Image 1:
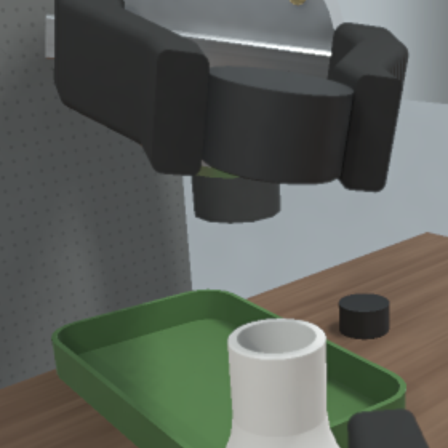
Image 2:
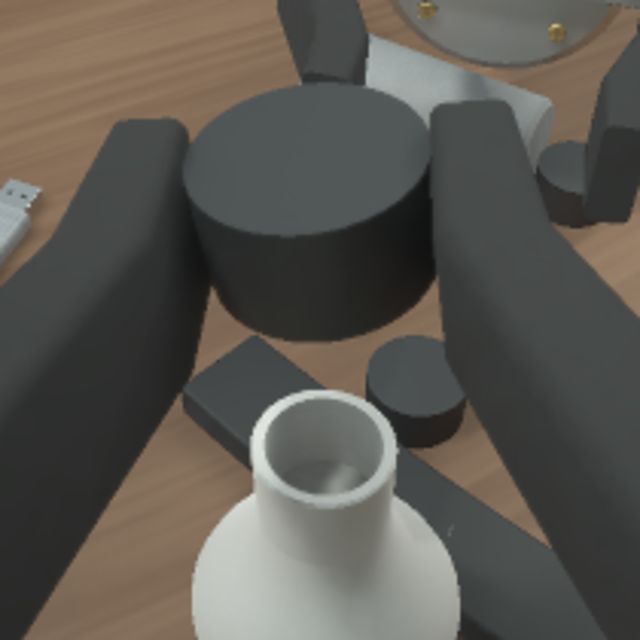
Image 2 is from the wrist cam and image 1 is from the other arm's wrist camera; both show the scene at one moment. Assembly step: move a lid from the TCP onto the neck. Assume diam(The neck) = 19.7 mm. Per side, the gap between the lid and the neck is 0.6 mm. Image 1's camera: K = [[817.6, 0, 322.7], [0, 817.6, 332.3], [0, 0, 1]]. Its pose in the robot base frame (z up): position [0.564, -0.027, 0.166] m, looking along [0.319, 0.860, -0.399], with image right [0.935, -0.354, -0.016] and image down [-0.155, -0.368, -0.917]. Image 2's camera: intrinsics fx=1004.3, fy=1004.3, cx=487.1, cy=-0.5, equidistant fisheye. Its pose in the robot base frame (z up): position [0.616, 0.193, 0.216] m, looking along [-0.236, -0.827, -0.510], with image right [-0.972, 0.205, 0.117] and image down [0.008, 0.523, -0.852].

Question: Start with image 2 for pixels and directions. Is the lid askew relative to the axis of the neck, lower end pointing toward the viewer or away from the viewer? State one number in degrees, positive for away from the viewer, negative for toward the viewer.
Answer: -3.4
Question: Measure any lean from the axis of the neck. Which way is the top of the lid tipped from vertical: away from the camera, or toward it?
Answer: away
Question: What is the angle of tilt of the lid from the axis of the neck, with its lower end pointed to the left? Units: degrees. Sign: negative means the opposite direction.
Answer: -8.6
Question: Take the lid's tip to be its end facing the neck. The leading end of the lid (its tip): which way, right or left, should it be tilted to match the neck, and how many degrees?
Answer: Left, 8.6°
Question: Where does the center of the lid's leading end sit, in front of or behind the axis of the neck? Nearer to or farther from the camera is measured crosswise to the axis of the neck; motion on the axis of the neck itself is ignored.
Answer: Behind
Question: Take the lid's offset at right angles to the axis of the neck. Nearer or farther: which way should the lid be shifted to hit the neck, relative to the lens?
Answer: Nearer
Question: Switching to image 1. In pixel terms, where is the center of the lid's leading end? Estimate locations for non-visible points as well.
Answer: (270, 165)
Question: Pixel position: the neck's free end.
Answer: (276, 336)
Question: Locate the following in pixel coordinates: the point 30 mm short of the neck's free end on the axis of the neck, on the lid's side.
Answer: (270, 189)
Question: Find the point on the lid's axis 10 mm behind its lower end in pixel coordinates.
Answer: (277, 109)
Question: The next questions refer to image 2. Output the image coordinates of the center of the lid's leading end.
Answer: (325, 259)
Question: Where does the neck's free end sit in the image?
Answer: (323, 445)
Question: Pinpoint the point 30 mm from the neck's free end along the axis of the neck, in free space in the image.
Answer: (324, 300)
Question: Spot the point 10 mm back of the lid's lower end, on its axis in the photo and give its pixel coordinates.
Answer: (312, 190)
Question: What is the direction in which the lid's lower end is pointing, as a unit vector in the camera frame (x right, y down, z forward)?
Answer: [0.04, 0.88, 0.48]
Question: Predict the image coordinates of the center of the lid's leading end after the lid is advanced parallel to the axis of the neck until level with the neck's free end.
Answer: (324, 434)
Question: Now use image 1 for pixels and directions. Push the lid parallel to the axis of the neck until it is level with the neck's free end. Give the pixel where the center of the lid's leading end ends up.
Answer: (278, 340)
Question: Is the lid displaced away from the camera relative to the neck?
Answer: No
